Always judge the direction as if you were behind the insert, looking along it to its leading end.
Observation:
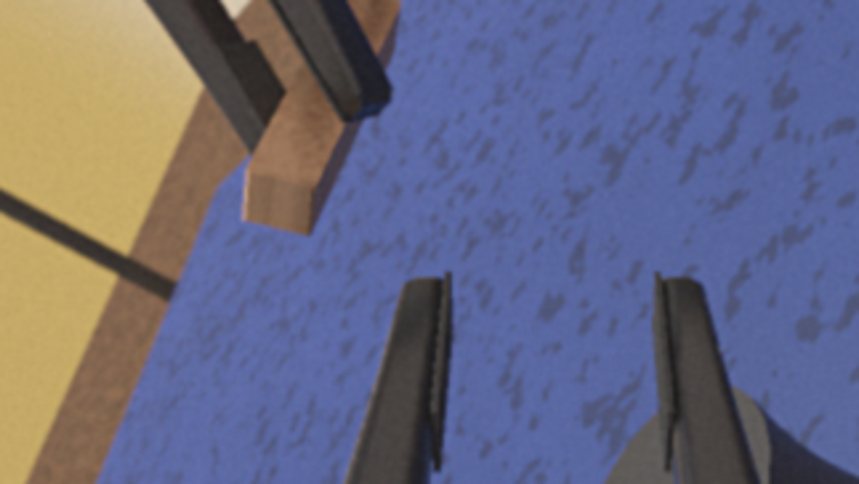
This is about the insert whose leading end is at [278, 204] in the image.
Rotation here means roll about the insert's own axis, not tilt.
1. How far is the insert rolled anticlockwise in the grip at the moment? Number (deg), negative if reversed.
-31

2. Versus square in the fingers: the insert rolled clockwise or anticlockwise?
Clockwise
